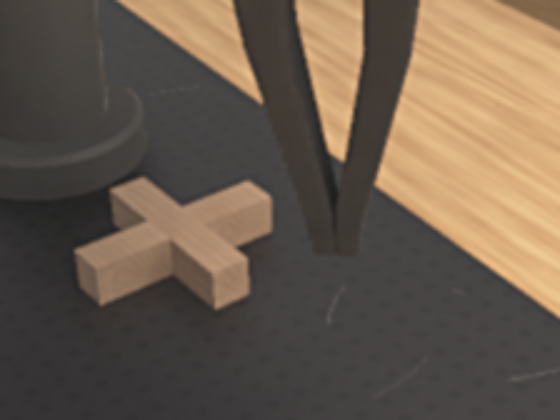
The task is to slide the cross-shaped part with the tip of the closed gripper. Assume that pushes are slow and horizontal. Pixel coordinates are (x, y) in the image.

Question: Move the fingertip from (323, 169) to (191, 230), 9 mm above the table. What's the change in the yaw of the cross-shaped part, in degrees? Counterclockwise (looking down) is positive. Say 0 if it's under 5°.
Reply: 0
